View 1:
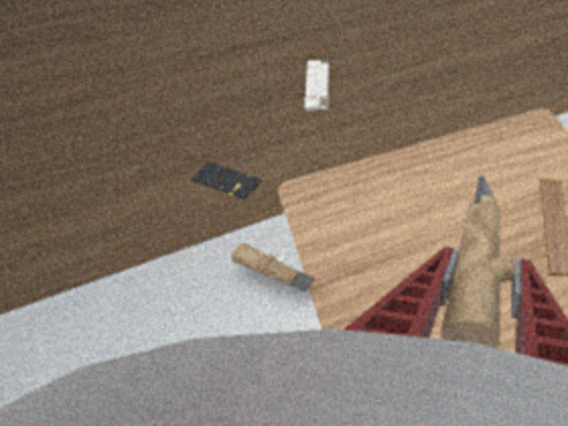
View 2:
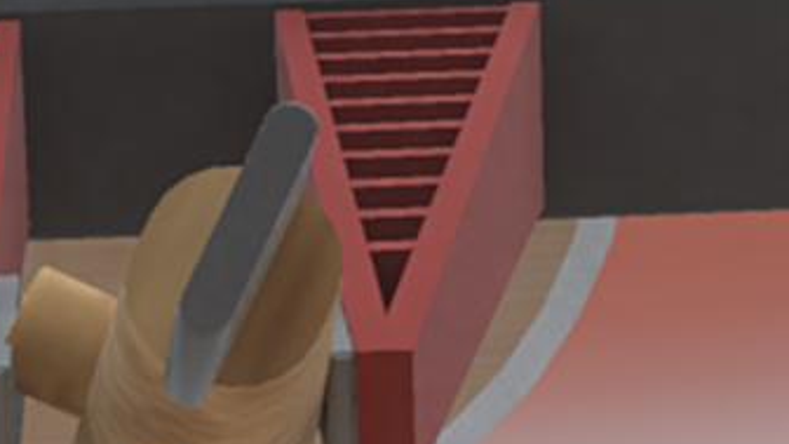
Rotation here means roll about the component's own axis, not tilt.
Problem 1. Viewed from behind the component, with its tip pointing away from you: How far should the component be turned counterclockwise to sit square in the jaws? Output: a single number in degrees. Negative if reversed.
-27.0
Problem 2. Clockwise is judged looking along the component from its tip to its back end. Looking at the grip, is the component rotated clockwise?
Yes
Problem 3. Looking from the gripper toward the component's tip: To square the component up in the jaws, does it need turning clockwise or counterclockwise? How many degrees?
Clockwise, 27.0°
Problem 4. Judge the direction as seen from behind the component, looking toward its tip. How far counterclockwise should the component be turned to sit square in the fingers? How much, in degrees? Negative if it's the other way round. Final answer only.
-27.0
